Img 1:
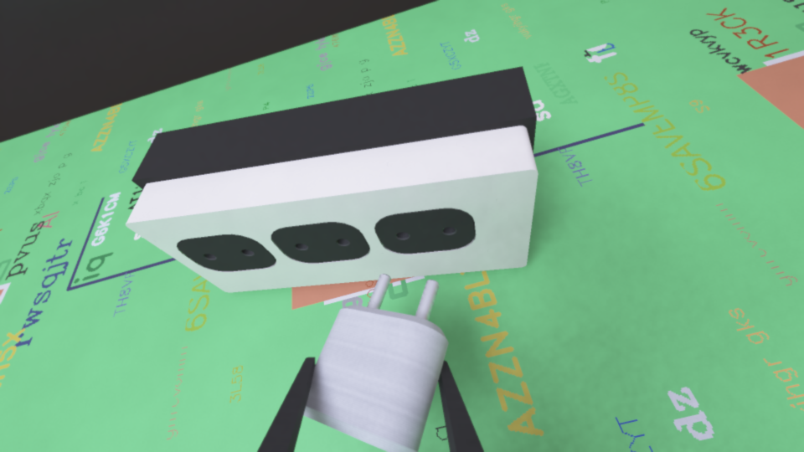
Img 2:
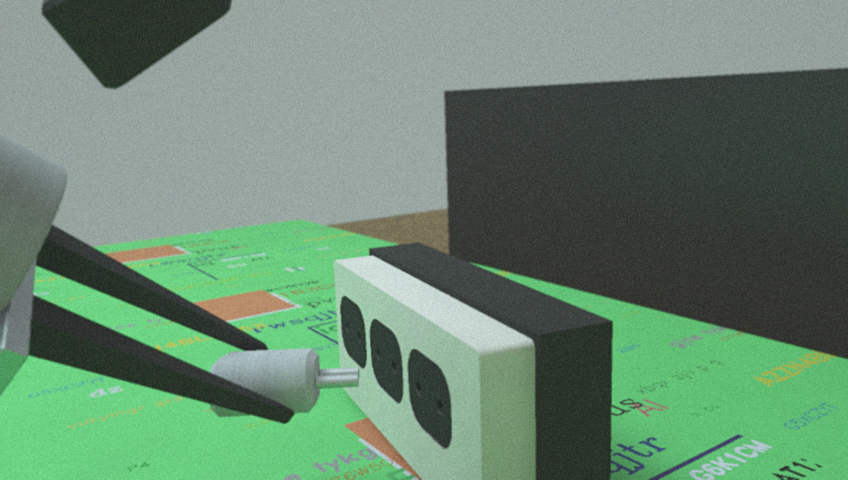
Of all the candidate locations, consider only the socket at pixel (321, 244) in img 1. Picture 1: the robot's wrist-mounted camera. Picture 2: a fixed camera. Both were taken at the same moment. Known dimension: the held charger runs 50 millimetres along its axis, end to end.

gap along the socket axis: 24.9 mm
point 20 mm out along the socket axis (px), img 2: (340, 368)
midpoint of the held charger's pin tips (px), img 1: (408, 278)
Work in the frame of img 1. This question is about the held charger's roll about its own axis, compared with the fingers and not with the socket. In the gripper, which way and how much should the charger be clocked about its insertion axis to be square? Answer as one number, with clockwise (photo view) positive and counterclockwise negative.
30°
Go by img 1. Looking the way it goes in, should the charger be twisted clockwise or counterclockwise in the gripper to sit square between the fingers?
It should be twisted clockwise in the gripper.
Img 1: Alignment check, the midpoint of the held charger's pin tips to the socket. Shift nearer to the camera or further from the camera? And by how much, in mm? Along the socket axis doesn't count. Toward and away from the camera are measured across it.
further, 24.4 mm
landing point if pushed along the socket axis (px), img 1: (408, 219)
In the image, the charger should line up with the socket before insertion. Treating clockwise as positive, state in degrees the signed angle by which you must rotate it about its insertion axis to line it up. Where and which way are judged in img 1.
+13°
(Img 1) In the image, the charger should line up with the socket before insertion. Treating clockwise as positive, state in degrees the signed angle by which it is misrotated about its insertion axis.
-13°
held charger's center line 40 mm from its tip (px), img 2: (246, 382)
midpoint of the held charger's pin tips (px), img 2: (359, 376)
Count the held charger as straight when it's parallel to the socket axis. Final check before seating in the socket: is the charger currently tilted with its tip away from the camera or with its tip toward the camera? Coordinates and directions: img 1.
It is tilted with its tip 6° toward the camera.
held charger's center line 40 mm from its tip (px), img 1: (364, 399)
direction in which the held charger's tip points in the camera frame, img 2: [1.00, -0.03, 0.08]
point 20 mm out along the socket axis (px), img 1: (315, 288)
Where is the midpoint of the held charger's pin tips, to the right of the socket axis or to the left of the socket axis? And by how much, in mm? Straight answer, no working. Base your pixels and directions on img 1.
right, 33.9 mm
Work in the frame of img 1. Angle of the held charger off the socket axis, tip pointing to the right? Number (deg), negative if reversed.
+18
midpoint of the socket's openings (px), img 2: (385, 360)
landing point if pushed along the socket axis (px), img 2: (422, 364)
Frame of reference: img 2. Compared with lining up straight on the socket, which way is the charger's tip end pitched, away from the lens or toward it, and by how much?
Toward the lens, 17°
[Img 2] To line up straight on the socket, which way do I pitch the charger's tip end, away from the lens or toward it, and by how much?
Away from the lens, 17°
